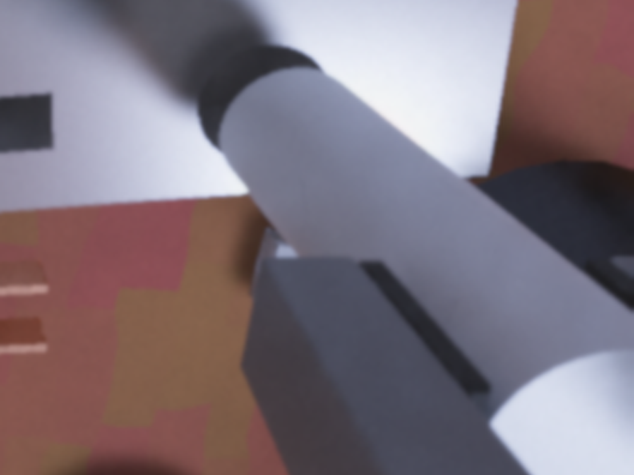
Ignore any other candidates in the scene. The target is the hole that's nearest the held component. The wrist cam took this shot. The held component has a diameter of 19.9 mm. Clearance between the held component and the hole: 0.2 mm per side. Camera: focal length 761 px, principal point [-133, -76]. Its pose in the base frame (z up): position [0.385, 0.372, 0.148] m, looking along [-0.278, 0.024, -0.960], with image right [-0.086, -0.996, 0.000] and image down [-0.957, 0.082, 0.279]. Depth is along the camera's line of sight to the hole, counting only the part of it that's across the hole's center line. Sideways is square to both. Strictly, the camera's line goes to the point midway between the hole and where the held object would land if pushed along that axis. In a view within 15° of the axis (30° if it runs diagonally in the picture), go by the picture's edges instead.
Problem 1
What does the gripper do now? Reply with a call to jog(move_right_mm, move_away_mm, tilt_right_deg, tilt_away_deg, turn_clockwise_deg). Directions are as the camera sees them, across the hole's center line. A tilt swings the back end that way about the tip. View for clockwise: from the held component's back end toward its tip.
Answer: jog(0.0, 0.0, 0, 0, 0)
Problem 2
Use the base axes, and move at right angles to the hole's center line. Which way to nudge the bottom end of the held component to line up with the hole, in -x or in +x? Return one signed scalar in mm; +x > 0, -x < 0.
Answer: 0.0
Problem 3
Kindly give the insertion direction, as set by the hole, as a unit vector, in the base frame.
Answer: [0.00, 0.00, -1.00]
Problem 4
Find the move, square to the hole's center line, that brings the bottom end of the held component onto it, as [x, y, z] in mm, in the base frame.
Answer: [0.0, 0.0, 0.0]
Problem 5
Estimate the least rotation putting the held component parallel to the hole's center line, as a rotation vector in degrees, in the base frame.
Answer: [0, 0, 0]
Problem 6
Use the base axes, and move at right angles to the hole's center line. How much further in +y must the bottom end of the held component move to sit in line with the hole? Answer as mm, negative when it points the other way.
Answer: 0.0
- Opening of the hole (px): [264, 105]
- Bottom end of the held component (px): [289, 131]
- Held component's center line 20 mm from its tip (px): [380, 223]
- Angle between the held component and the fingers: 2°
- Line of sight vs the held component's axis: 41°
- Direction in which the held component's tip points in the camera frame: [0.00, -0.28, 0.96]
